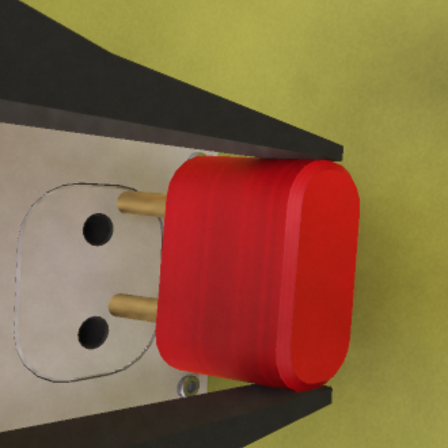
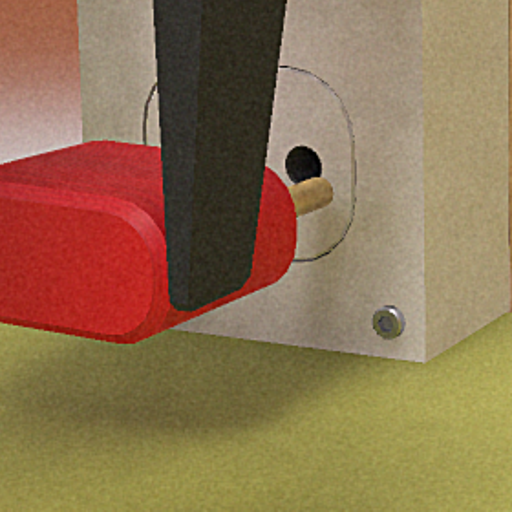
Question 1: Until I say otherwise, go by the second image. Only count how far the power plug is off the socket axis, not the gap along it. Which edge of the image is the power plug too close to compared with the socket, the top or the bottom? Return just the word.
bottom

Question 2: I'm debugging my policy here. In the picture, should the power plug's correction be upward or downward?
Upward

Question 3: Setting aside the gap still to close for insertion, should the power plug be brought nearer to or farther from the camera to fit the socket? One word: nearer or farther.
farther

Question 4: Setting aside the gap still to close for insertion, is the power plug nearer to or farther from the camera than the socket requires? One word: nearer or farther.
nearer
